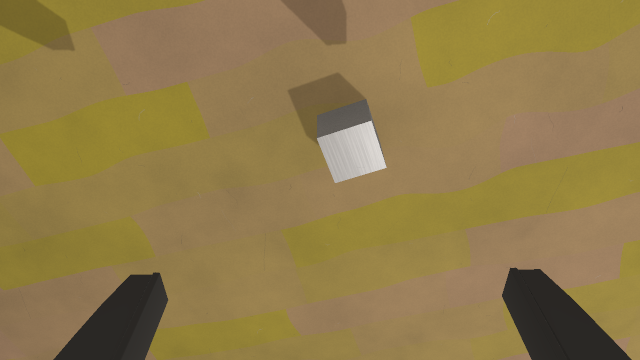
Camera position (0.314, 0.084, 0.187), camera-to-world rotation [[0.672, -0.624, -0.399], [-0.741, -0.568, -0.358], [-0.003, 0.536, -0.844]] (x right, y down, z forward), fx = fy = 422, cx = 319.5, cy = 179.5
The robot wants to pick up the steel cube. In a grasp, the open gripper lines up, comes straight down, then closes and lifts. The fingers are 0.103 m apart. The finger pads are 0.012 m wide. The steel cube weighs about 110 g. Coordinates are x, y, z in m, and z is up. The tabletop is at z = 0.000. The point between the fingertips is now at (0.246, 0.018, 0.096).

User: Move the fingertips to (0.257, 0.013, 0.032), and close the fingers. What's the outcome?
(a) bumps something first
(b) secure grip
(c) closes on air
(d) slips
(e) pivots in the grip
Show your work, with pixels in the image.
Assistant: Open fingertips: (234, 167) and (477, 163)
Their height above the table: 0.032 m
Way in: clear.
Between the pads: nothing. They close 0.008 m short of it.
Answer: c

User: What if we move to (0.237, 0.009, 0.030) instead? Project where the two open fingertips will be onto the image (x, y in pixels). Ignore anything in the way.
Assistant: (216, 197) and (445, 193)

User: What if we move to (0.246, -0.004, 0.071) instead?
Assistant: (236, 263) and (514, 259)

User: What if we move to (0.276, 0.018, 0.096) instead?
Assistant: (221, 229) and (597, 224)

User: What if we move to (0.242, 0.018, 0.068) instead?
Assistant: (181, 236) and (466, 232)

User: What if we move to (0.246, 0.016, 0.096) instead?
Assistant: (170, 288) and (508, 284)

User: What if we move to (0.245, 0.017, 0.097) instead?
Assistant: (163, 293) and (504, 289)
